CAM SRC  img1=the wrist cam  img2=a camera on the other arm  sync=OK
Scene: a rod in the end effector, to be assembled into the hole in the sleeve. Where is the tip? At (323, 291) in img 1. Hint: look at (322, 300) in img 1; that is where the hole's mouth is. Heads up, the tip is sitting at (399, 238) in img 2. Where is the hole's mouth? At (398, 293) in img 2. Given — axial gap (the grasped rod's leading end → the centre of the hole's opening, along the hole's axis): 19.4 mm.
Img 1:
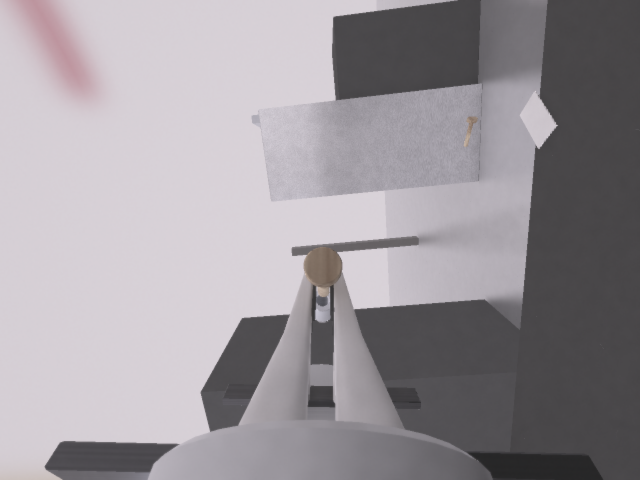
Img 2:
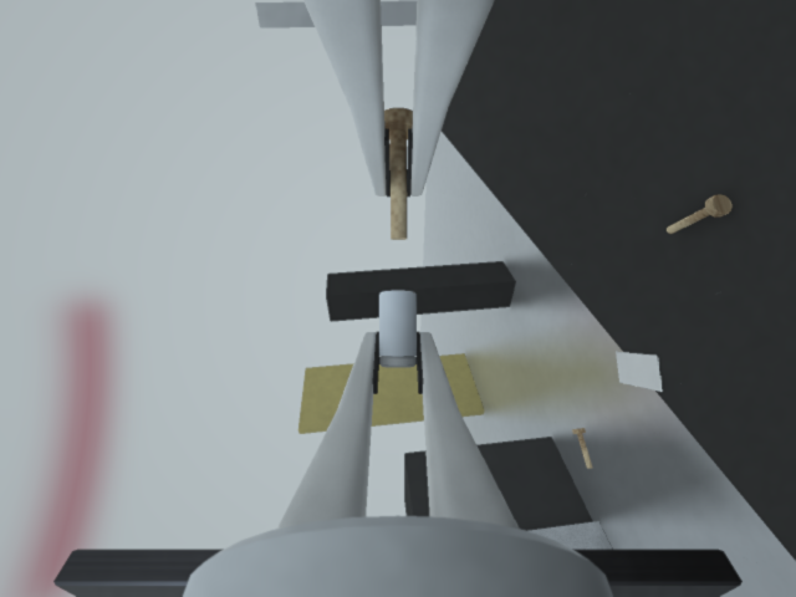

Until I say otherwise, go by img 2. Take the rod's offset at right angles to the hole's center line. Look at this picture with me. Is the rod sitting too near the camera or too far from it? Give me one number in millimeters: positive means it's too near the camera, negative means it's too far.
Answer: +1.7 mm

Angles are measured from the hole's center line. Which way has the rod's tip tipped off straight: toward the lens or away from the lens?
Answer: Away from the lens, by 8°.

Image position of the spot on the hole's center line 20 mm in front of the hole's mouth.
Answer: (398, 238)

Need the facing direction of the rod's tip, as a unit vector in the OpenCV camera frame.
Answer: [0.01, 1.00, 0.01]

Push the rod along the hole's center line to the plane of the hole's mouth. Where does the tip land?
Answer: (399, 292)

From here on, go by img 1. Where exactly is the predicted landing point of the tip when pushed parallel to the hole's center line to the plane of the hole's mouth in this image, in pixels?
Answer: (323, 303)
